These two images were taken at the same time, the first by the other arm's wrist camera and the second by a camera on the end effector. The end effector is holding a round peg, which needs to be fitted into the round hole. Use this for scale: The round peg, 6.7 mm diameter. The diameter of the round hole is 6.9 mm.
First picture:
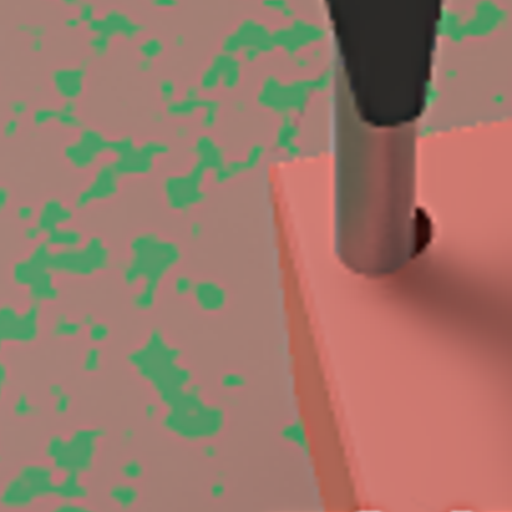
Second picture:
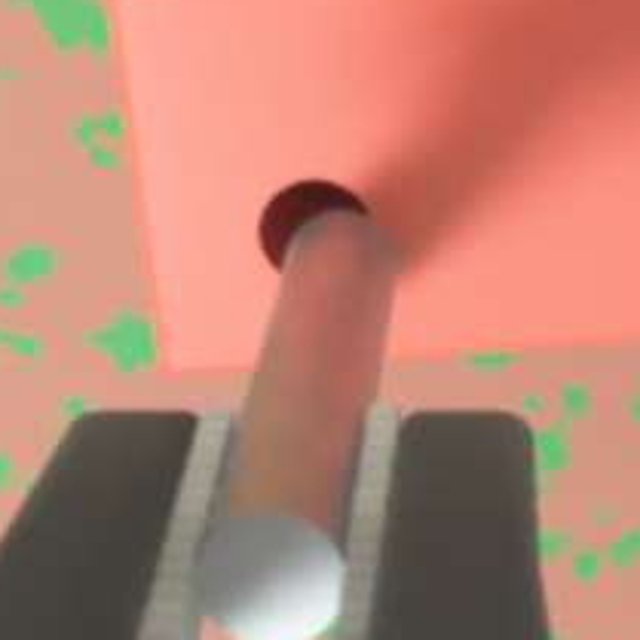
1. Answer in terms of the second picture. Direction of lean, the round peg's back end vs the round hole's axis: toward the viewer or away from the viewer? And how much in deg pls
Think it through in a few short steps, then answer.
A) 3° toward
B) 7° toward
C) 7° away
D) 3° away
Tip at (342, 264)
30 mm back along its center line: (296, 465)
If it were straight, that would be at (297, 492)
The difference has a component of 25.8 px toward the viewer
At about 18.25 px/mm, that's 25.8 / 18.25 = 1.4 mm
Its back end leans asin(1.4 / 30) = 3° that way, so its tip points away from the viewer
Answer: A
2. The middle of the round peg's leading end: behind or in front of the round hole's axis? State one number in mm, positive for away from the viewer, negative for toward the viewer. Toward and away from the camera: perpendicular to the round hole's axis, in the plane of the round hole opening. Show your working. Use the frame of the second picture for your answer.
The second picture: tip at (342, 264), round hole at (316, 233)
The first picture: tip at (374, 244), round hole at (393, 230)
Let g be the gap along the axis, d the offset away from the second picture's camera, and s the offset to the right in the second picture
s ≈ 1.9 mm
In the second picture it looks 1.4 mm out along the axis: 0.37 g + 0.93 d - 0.01 s = 1.4
In the first picture it looks -1.1 mm out along the axis: 0.63 g + 0.09 d - 0.77 s = -1.1
Solving: g = 0.4 mm, d = 1.4 mm
Answer: 1.4
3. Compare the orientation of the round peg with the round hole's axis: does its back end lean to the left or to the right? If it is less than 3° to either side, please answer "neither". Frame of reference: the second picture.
neither
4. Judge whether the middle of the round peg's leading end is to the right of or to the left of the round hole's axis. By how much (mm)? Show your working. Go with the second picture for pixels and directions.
Tip at (342, 264), round hole at (316, 233)
Gap along the axis ≈ 0.3 mm
Pushed straight in, it lands at (343, 262)
Its miss has a component of 32.6 px to the right
Scale that way ≈ 16.94 px/mm
Offset = 32.6 / 16.94 = 1.9 mm
Answer: 1.9 mm right
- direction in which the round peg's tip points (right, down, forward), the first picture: [-0.09, 0.63, 0.77]
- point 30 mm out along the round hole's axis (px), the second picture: (265, 455)
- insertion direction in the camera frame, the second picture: [0.00, -0.32, 0.95]
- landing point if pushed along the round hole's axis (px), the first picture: (374, 247)
